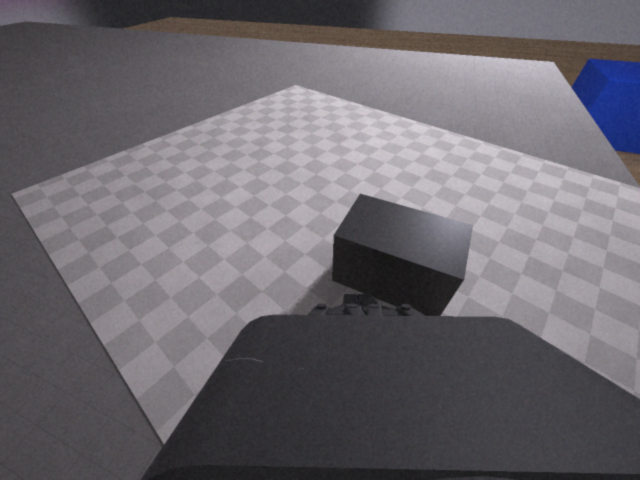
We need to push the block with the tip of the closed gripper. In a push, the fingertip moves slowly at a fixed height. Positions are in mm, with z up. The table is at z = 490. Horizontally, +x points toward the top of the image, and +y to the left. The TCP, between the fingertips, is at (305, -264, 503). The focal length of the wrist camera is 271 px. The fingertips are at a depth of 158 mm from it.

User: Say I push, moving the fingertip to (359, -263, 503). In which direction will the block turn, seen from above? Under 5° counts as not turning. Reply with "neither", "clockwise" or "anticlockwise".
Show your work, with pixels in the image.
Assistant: The push goes from (356, 306) to (347, 238).
In the image, it goes mostly up.
The center of mass is at (396, 255). Projected to the push's height, it's at (393, 264).
The push's line passes left of the center of mass.
Pushing up, left of the center of mass, turns it clockwise.
Answer: clockwise
